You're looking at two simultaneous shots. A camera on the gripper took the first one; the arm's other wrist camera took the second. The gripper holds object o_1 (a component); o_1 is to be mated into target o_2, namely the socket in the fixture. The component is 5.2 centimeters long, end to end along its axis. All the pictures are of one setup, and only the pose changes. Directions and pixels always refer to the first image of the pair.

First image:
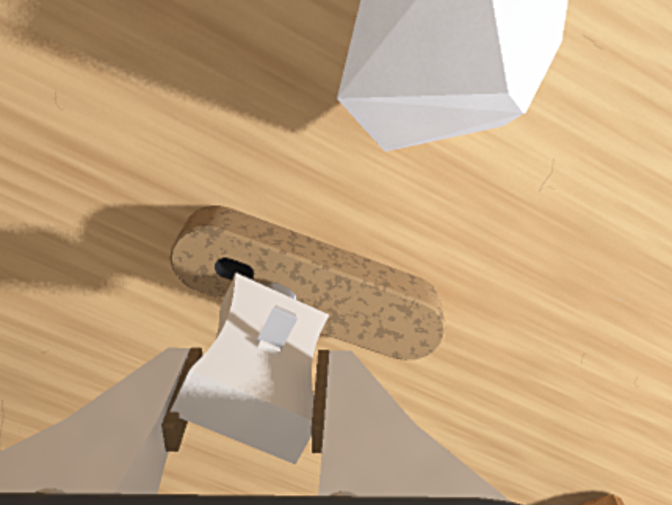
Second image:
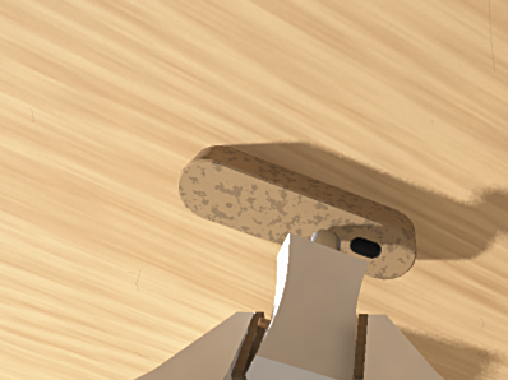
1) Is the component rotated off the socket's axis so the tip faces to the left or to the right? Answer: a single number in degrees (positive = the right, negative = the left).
2
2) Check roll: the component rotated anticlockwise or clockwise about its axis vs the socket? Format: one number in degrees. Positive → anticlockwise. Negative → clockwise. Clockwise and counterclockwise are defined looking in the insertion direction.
-4
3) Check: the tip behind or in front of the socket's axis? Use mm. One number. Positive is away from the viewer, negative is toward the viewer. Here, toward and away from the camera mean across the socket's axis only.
2
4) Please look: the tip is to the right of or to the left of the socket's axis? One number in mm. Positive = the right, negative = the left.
12
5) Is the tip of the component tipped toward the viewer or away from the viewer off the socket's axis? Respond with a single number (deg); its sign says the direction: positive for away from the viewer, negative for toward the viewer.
8
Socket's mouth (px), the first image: (234, 270)

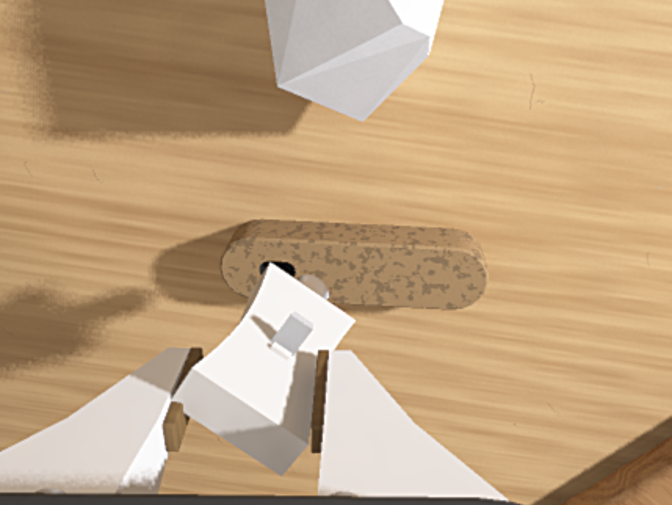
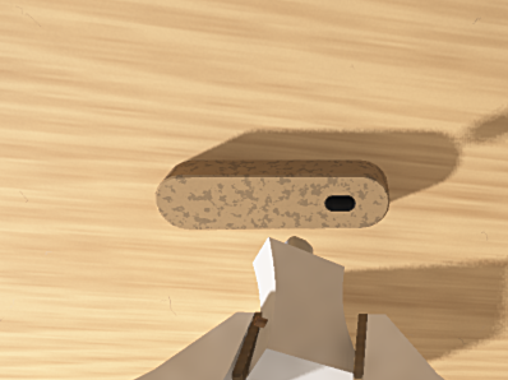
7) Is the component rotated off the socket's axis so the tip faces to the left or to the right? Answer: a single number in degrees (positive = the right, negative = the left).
8
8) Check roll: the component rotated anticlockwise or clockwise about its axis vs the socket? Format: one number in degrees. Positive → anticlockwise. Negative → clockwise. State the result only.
-31
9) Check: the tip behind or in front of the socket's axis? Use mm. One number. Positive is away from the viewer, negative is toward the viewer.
-9
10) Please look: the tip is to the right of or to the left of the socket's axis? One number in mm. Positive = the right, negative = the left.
10
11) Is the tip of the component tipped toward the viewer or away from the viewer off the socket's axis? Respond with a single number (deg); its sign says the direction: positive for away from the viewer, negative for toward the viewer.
1
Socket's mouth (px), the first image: (277, 271)

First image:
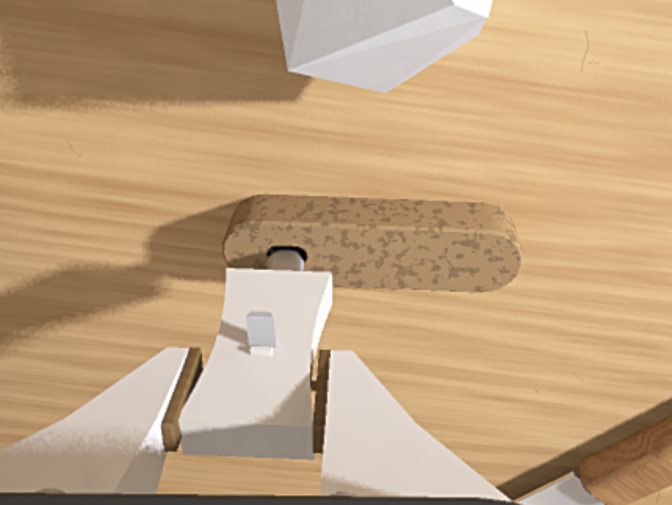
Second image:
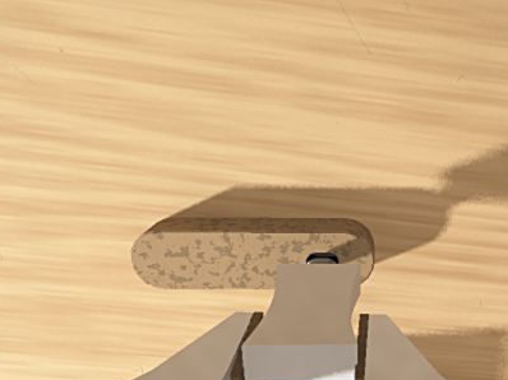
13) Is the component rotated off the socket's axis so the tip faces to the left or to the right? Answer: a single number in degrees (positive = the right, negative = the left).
0
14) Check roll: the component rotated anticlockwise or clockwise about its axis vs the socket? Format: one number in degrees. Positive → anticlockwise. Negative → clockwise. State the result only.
0
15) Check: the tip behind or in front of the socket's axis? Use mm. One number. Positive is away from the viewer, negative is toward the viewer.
0
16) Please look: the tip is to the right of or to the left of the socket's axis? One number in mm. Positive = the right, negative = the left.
0
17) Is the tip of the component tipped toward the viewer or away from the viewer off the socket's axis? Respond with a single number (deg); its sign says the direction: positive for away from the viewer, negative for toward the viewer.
0
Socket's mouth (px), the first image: (287, 255)
